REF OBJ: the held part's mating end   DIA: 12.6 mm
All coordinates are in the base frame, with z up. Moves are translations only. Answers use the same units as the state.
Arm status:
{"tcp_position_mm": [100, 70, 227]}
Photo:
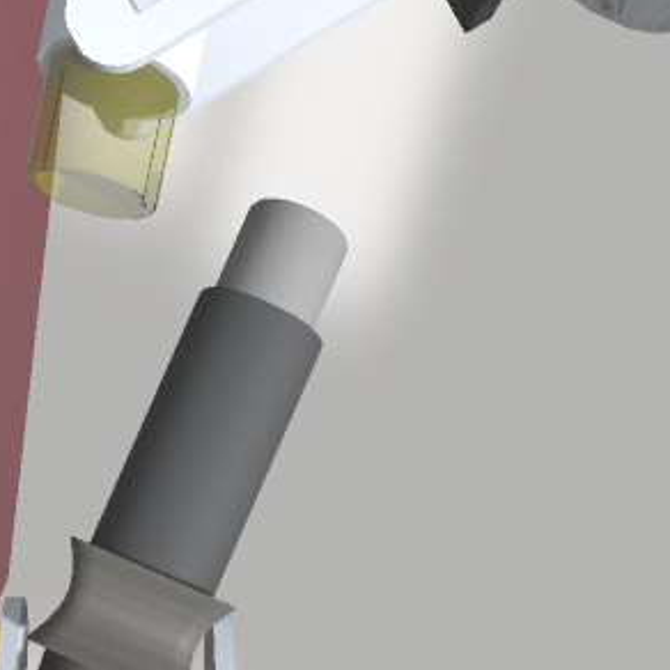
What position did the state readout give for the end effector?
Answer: [100, 70, 227]
